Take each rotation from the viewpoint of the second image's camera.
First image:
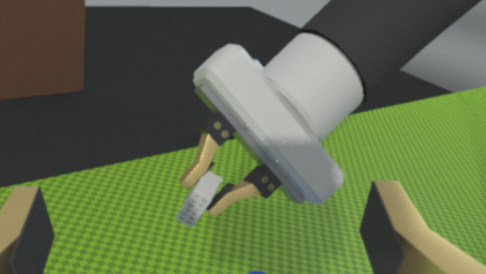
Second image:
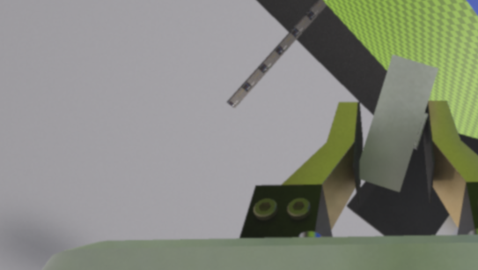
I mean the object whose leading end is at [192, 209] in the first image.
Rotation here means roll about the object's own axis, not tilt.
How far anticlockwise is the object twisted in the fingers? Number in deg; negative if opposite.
-18

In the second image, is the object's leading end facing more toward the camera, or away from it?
Away
